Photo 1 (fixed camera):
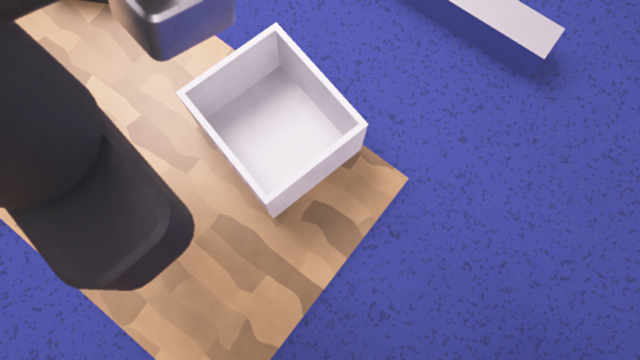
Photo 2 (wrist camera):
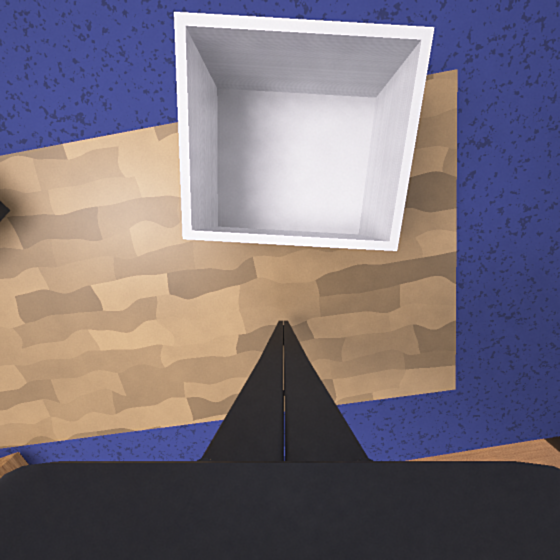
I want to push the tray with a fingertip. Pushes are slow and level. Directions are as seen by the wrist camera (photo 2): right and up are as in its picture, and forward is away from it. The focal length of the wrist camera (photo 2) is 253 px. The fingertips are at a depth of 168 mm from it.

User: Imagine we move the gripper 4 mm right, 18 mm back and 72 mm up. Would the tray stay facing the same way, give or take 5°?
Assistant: Yes
